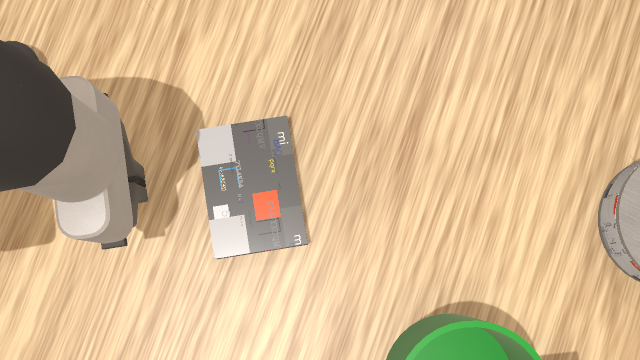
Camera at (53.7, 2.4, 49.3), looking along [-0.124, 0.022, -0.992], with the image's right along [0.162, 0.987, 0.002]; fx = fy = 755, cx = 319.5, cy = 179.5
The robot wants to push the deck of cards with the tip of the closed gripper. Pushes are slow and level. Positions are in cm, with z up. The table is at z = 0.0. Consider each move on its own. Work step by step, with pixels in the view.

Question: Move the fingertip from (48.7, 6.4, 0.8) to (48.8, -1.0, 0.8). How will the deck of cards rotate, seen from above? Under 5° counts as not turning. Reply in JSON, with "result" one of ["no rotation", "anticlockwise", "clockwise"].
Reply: Center of mass: (252, 187)
Path: (367, 187) to (254, 209)
Looking along the push, its line passes 1.4 cm left of the center of mass.
Pushing on the left turns it clockwise.
Answer: {"result": "clockwise"}

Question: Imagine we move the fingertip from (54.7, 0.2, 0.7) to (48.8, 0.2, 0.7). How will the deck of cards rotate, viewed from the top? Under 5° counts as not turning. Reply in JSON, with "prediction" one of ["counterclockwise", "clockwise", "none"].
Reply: Center of mass: (252, 187)
Path: (286, 297) to (272, 205)
Looking along the push, its line passes 1.1 cm right of the center of mass.
Pushing on the right turns it counterclockwise.
Answer: {"prediction": "counterclockwise"}

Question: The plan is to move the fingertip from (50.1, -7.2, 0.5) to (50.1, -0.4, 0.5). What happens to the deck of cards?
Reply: Center of mass: (252, 187)
Path: (162, 244) to (266, 227)
Looking along the push, its line passes 2.6 cm right of the center of mass.
Pushing on the right turns it counterclockwise.
Answer: It slides, and turns counterclockwise by about 35° (seen from above).
